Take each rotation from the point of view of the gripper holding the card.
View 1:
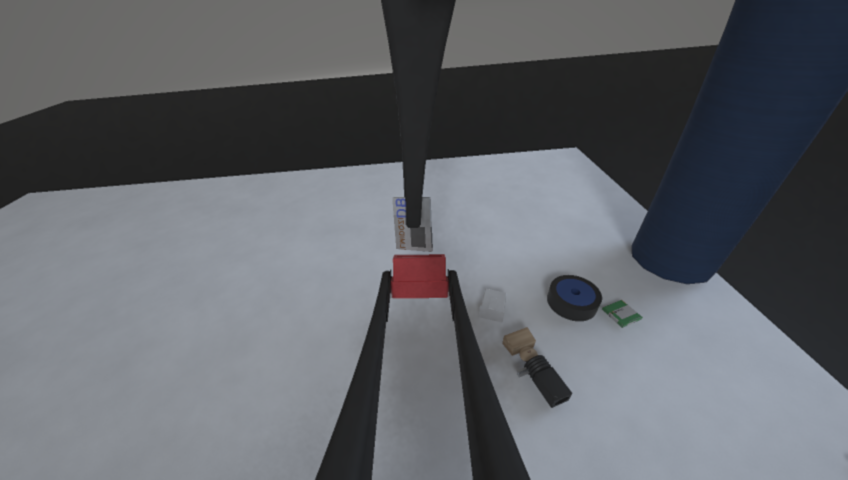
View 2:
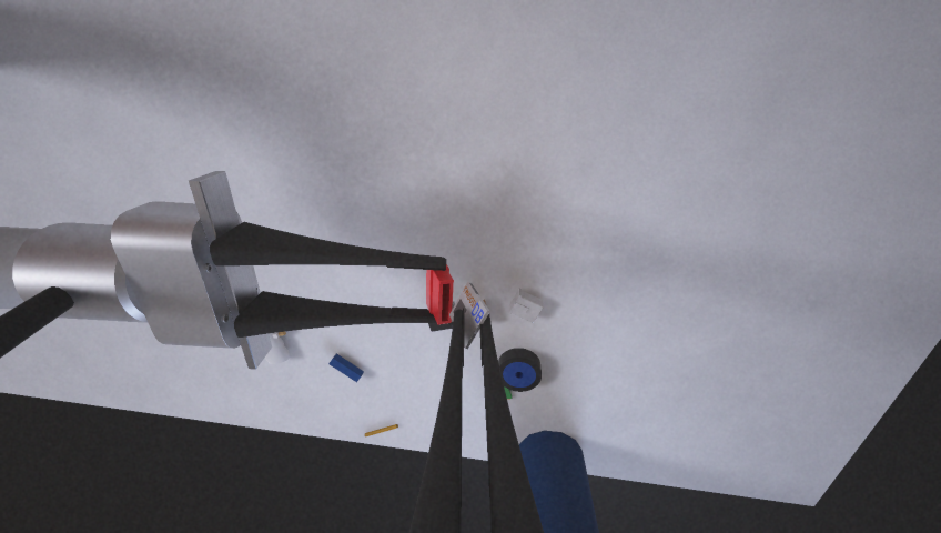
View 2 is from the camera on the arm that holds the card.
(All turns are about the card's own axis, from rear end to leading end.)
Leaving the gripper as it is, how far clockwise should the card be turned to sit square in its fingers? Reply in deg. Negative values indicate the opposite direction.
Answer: -30

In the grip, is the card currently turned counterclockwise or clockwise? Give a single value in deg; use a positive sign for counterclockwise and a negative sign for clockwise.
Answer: -30
